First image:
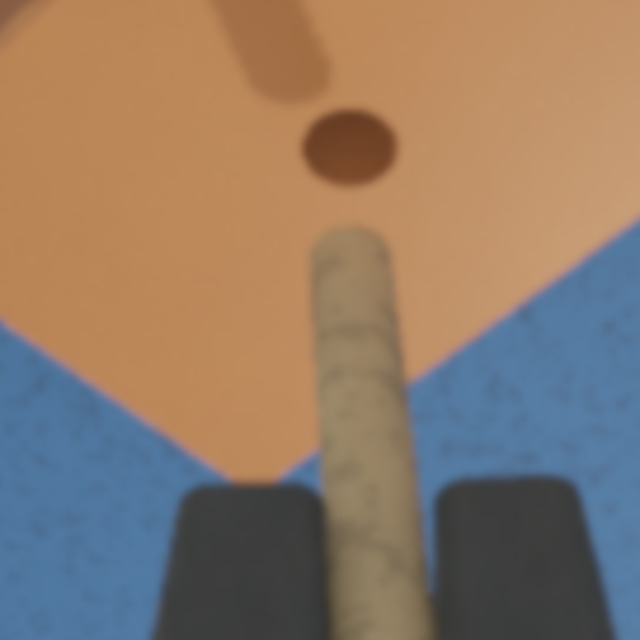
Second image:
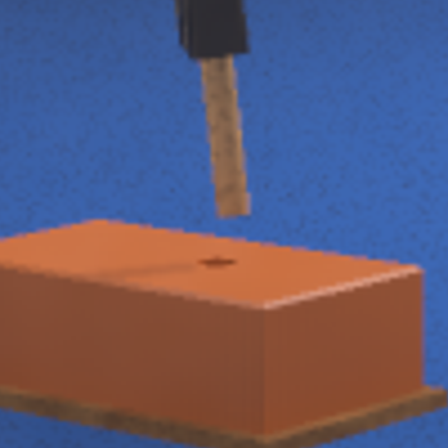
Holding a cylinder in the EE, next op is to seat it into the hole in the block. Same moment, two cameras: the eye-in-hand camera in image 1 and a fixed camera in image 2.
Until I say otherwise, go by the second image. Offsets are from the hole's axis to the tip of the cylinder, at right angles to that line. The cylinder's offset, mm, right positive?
3 mm
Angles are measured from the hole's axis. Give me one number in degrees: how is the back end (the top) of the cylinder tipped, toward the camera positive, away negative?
-2.0°
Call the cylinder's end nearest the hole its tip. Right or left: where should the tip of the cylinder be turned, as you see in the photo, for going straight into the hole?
left
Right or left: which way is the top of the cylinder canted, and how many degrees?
Left, 5.6 degrees
